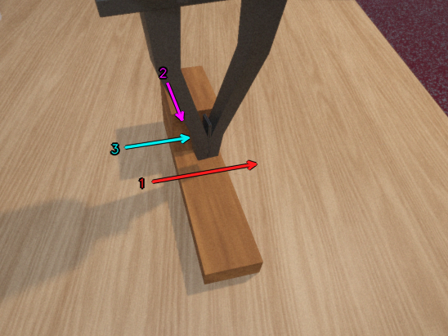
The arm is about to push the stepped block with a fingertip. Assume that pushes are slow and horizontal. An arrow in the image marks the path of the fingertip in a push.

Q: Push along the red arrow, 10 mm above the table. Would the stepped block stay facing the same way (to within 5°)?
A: No
